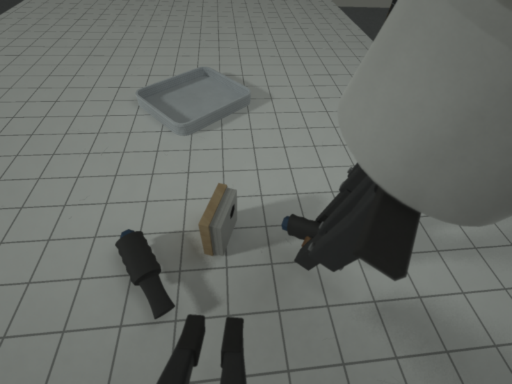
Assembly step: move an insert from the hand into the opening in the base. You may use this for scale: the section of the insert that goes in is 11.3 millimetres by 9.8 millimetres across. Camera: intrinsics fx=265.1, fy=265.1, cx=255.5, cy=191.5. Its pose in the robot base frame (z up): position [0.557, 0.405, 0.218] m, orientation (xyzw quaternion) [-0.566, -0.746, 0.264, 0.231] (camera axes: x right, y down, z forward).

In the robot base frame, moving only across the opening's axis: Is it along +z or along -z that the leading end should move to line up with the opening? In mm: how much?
-z, 2 mm
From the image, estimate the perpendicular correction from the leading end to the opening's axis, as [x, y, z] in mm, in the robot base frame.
[-0.1, 0.0, -2.0]
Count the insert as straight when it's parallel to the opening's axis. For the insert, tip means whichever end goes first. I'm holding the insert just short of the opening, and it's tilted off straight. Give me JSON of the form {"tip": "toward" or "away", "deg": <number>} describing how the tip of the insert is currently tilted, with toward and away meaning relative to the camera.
{"tip": "away", "deg": 20}
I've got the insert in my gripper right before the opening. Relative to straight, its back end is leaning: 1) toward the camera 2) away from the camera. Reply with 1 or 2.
1
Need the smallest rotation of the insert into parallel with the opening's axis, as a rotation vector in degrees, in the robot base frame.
[-13, 0, 16]
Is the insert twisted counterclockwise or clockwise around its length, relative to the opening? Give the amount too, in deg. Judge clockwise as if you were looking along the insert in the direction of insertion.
Can't tell exactly from this view: probably between 12 deg clockwise and 21 deg counterclockwise. I'd look again from closer, or from another side.
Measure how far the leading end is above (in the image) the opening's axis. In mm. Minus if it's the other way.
+1
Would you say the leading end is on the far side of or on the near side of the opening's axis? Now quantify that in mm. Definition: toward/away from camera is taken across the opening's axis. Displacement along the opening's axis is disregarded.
Can't tell exactly from this view: somewhere between 8 mm to the near side and 9 mm to the far side. A closer look or another angle would help.
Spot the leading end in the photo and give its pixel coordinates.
(284, 222)
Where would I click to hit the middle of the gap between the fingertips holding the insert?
(312, 242)
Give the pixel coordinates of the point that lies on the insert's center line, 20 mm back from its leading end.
(308, 230)
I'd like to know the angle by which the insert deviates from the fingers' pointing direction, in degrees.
64 deg
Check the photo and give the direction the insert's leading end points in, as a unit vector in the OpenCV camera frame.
[-0.84, -0.25, 0.47]
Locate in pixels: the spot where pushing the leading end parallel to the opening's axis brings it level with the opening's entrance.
(232, 210)
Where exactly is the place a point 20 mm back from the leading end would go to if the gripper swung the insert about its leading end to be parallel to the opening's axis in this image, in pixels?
(310, 228)
